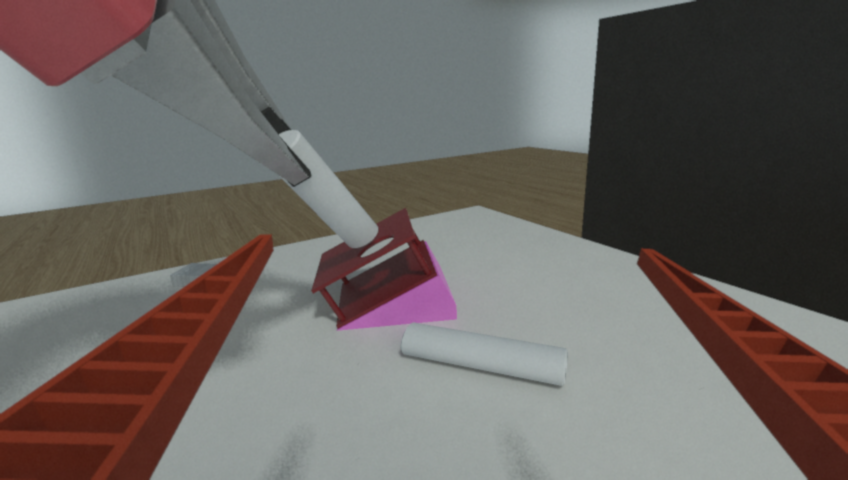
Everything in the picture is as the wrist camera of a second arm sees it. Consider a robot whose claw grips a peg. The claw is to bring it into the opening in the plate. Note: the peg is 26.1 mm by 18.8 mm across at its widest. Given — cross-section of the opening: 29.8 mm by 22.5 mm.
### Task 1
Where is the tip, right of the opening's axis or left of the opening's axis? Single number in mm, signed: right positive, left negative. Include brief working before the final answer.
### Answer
Tip at x=363, y=236, opening at x=375, y=245
Gap along the axis ≈ 11.4 mm
Pushed straight in, it lands at x=371, y=248
Its miss has a component of 5.8 px left
Scale that way ≈ 1.35 px/mm
Offset = 5.8 / 1.35 = 4.3 mm
Answer: -4.3

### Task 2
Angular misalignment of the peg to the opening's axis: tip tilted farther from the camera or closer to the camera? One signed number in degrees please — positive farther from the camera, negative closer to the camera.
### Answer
31

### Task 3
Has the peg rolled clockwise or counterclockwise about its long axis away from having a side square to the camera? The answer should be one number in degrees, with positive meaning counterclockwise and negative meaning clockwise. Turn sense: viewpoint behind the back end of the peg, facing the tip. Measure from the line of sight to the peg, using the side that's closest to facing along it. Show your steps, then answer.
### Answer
Across its tip, its midline runs from x=349, y=243 to x=377, y=228
Square to the camera, that would run from x=351, y=246 to x=375, y=225
So it's rolled about 18° clockwise
Answer: -18

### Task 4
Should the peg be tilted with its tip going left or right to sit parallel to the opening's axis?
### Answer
left
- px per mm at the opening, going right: 1.3
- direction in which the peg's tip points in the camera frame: [0.37, 0.52, 0.77]
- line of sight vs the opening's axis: 73 deg
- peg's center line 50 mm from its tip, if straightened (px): x=326, y=177
